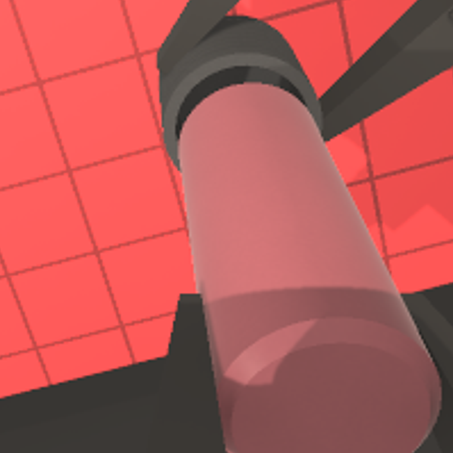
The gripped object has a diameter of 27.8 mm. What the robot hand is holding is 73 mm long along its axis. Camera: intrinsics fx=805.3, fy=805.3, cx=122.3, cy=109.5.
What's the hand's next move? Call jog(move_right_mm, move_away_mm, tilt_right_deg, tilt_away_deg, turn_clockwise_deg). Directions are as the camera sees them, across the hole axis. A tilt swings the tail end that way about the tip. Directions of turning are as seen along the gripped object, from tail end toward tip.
jog(0.0, 0.0, 0, 0, 0)
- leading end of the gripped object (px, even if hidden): (246, 142)
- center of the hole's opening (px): (242, 127)
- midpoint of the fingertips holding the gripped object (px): (296, 309)
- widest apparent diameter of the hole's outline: 135 px
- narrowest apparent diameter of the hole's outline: 118 px
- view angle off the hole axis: 27°
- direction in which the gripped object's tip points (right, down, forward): [0.00, -0.42, 0.91]
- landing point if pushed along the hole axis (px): (242, 127)
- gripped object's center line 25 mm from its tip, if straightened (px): (266, 207)
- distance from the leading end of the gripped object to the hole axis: 0.0 mm
